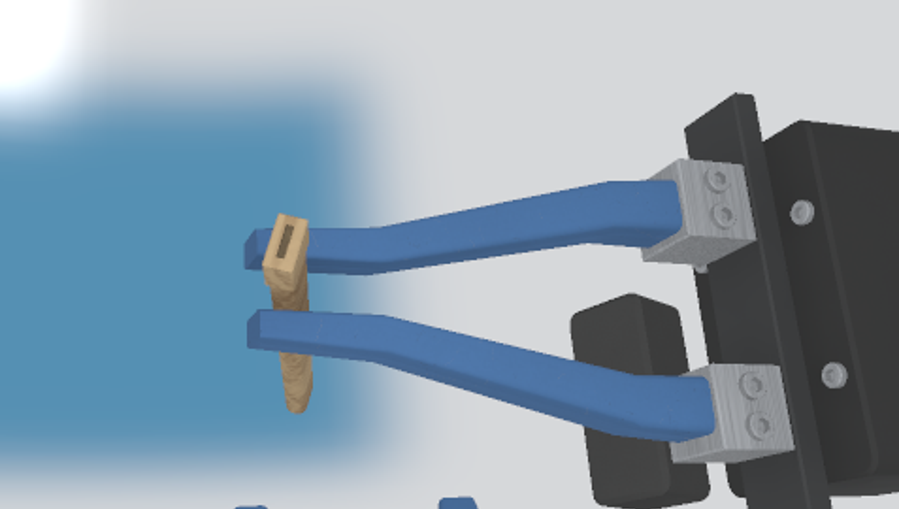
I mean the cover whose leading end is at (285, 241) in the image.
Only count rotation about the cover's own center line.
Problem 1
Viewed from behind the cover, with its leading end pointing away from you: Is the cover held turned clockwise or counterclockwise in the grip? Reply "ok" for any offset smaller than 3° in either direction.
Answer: counterclockwise
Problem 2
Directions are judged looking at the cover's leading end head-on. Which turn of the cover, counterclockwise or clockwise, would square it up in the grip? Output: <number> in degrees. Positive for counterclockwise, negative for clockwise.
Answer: +18.1
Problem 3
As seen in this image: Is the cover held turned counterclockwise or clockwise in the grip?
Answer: clockwise
